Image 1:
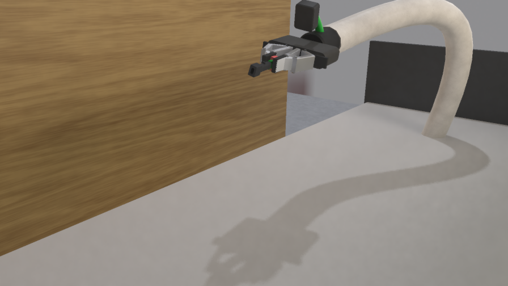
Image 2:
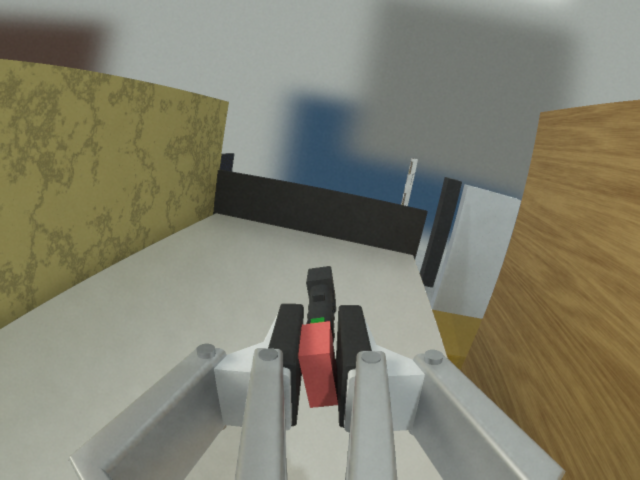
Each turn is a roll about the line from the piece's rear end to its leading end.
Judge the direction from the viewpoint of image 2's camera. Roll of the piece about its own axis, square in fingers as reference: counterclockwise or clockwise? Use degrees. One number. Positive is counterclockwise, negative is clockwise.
10
